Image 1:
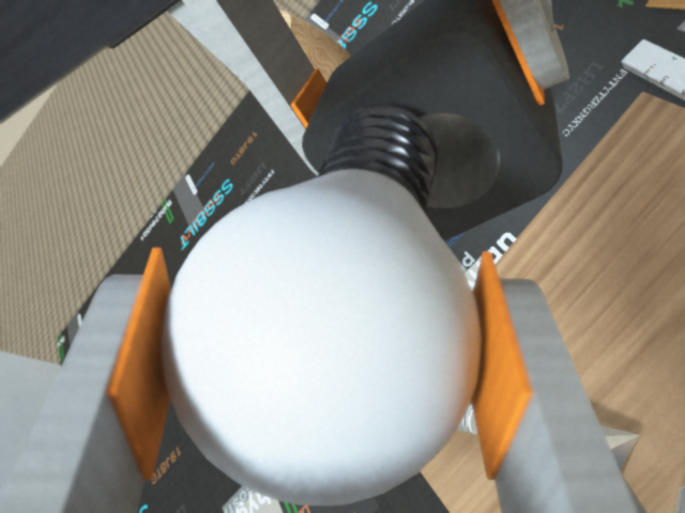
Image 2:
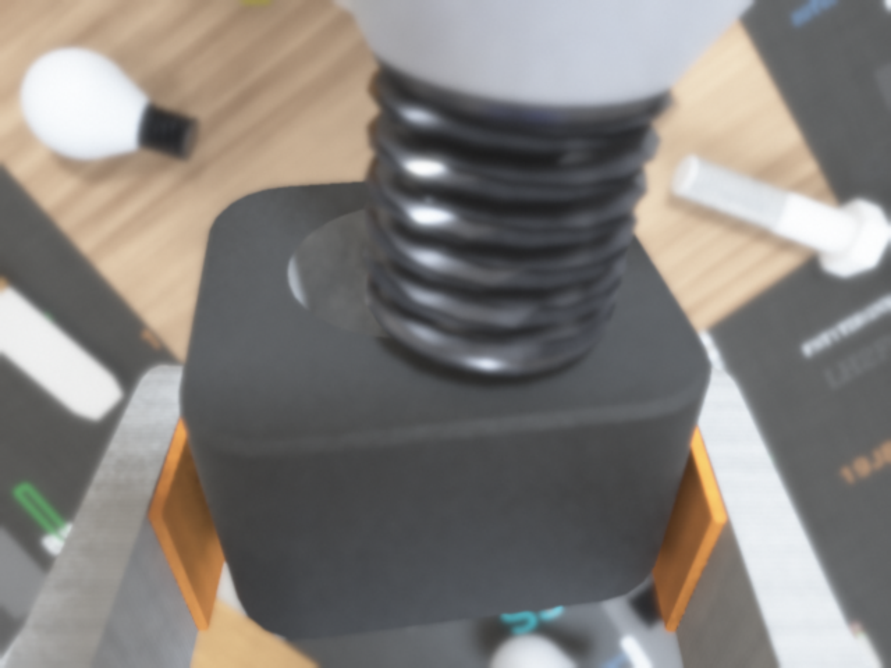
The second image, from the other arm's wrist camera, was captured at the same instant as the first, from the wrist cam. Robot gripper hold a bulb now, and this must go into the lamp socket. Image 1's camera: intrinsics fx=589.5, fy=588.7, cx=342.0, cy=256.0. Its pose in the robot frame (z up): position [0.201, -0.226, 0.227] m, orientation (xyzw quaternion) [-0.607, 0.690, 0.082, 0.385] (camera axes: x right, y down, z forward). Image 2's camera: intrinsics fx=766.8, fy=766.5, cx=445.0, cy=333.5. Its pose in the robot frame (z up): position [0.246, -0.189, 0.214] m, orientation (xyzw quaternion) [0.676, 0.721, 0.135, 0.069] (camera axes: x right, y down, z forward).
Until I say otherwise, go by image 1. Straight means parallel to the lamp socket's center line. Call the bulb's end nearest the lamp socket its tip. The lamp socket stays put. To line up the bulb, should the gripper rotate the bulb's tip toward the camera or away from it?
Rotate the tip 4° away from the camera.

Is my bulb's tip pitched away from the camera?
No.

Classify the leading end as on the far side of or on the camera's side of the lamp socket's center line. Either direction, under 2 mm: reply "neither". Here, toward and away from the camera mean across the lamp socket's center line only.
camera's side

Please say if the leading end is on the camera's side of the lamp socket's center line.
yes

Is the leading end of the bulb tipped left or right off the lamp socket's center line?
right

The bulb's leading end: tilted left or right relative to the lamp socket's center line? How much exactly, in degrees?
3° right
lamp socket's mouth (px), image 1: (442, 163)
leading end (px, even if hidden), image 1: (387, 147)
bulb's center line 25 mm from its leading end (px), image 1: (349, 258)
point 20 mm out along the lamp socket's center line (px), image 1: (431, 243)
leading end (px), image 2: (487, 299)
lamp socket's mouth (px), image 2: (407, 262)
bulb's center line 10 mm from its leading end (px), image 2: (506, 163)
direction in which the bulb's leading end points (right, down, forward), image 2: [-0.08, 0.79, 0.61]
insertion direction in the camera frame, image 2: [0.00, 0.77, 0.63]
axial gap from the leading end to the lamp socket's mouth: 0.21 cm
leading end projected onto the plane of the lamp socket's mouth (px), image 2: (486, 324)
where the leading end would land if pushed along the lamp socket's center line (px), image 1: (388, 140)

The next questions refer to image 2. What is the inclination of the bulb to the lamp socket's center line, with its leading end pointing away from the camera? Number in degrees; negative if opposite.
-1
